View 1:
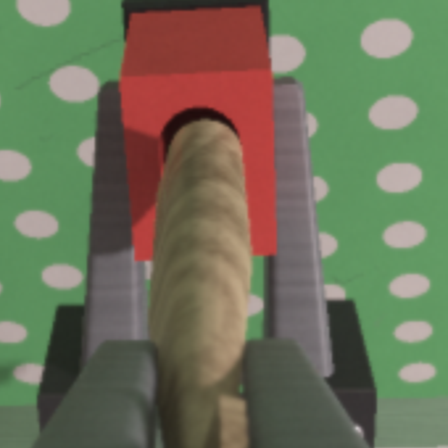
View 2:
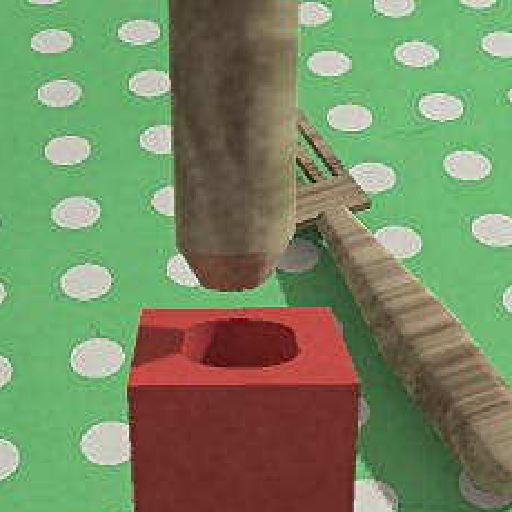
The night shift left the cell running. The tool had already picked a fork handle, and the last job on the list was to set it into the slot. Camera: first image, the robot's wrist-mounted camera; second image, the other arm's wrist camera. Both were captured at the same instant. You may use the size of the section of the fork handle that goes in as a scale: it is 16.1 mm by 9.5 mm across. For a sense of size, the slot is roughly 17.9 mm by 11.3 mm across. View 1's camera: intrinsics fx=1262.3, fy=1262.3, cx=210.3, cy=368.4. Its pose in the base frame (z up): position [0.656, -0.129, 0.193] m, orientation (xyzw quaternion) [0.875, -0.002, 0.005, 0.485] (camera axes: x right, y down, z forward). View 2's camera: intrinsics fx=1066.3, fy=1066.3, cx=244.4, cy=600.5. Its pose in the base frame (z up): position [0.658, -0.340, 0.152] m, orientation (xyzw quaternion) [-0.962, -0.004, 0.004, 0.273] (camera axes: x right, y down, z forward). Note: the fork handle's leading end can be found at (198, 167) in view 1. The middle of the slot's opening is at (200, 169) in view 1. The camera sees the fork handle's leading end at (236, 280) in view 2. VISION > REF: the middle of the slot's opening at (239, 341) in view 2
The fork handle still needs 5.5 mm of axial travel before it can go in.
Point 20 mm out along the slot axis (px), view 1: (201, 224)
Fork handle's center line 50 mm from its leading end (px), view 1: (199, 340)
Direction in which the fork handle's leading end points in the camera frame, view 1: [-0.01, -0.48, 0.87]
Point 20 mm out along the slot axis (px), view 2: (239, 119)
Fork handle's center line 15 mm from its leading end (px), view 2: (236, 111)
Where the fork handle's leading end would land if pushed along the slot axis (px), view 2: (236, 335)
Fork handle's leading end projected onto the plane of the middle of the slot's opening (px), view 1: (198, 154)
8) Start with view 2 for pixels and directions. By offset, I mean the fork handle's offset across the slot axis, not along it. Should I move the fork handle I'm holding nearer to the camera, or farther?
I should move it nearer.
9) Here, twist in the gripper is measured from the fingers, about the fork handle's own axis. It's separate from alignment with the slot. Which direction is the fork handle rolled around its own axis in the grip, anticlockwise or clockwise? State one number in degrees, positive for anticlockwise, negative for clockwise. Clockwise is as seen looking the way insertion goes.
-16.3
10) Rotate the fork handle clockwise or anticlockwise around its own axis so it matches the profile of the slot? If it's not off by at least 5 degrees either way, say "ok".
Anticlockwise
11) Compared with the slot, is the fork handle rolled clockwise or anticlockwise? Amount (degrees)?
Clockwise, 18.8 degrees
